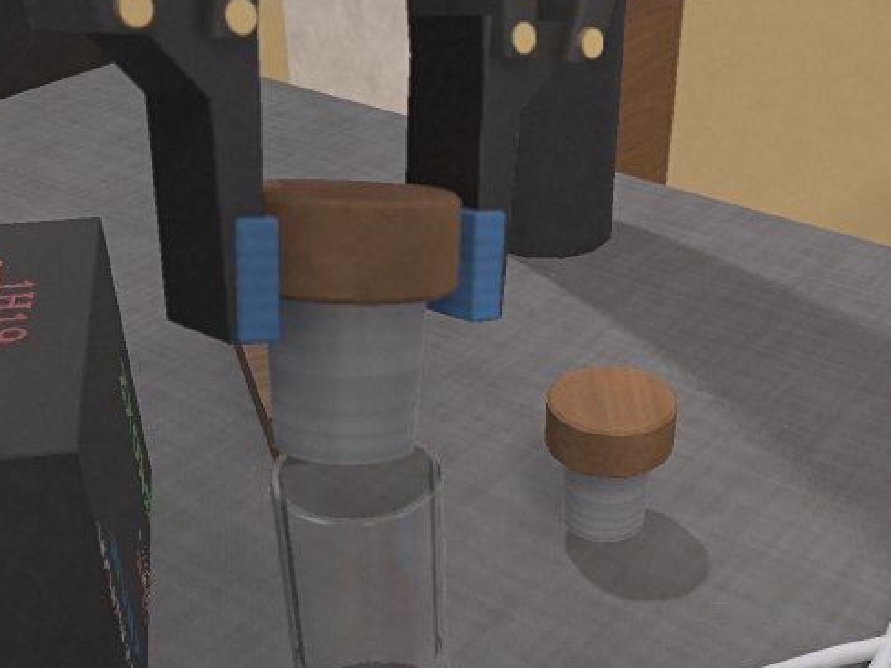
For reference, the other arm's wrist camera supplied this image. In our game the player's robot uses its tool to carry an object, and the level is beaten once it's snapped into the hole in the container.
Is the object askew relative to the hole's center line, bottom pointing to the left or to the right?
Left

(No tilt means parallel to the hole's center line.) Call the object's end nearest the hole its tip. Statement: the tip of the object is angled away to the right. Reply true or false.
false

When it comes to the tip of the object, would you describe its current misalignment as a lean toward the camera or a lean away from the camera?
Toward

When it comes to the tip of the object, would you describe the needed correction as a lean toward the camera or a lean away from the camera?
Away
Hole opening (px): [356, 472]
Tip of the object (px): [345, 443]
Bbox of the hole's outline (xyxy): [278, 430, 433, 518]
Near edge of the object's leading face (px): [348, 464]
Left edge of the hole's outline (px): [277, 477]
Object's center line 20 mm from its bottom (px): [345, 328]
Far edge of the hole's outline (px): [352, 430]
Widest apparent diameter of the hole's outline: 155 px
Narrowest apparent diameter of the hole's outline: 88 px
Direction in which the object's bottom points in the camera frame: [-0.05, 0.93, 0.36]
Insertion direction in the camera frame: [-0.01, 0.78, 0.62]
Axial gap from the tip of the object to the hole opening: 5.6 mm
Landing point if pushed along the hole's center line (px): [347, 470]
